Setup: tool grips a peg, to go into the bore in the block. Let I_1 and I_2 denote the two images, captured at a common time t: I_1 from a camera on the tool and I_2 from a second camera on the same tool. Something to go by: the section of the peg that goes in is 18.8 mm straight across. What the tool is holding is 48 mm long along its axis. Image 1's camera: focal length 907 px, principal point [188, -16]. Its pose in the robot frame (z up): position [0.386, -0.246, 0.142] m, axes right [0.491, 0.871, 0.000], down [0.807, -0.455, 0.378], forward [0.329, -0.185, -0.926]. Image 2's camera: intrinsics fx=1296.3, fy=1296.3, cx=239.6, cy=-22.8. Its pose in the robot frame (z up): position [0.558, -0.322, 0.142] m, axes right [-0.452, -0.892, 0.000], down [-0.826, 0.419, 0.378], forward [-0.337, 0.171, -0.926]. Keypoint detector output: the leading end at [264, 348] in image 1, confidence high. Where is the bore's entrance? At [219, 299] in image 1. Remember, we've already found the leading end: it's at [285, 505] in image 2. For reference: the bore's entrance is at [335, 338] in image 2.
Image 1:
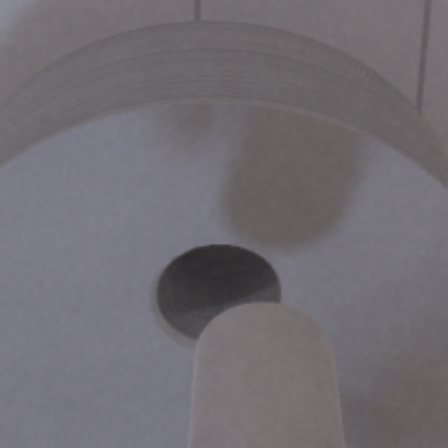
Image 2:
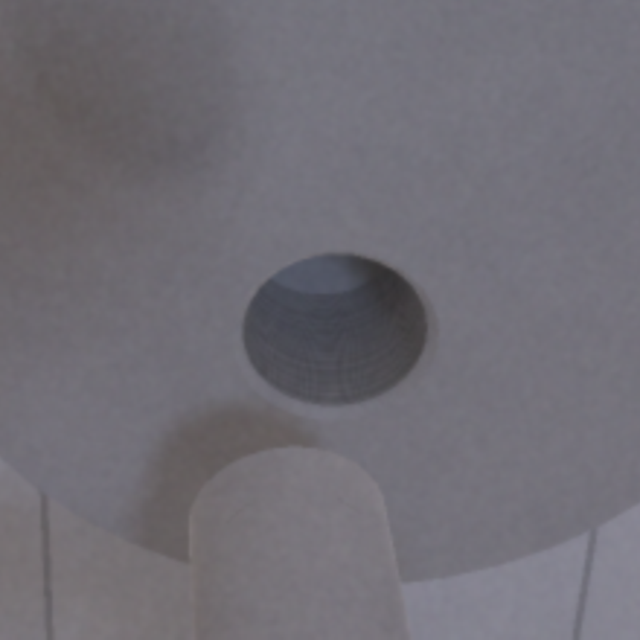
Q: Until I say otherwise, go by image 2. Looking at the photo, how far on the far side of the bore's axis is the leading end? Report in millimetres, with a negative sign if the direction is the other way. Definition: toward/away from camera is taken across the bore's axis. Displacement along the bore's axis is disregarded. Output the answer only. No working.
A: 5.9
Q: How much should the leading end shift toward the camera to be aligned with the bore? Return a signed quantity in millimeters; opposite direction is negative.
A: 5.9
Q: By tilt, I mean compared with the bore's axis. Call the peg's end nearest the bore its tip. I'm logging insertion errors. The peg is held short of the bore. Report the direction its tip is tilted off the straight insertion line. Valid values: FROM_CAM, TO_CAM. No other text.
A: TO_CAM
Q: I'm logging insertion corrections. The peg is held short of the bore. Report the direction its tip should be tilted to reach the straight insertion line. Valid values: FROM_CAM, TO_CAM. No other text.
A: FROM_CAM
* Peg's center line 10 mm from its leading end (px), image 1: [265, 404]
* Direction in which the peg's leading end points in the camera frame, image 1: [0.07, -0.34, 0.94]
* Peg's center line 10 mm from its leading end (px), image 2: [295, 593]
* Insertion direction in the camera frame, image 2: [0.00, -0.38, 0.93]
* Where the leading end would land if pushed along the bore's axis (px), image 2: [280, 386]
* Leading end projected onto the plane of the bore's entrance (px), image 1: [255, 265]
